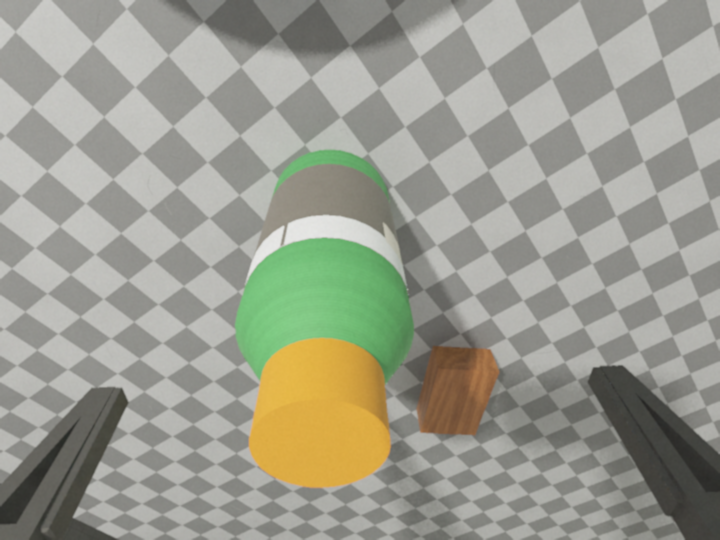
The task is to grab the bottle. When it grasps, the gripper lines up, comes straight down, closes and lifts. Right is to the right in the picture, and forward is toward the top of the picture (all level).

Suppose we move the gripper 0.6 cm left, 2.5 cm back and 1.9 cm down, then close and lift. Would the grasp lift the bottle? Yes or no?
No

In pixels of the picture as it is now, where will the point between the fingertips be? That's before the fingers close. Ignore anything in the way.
[332, 396]
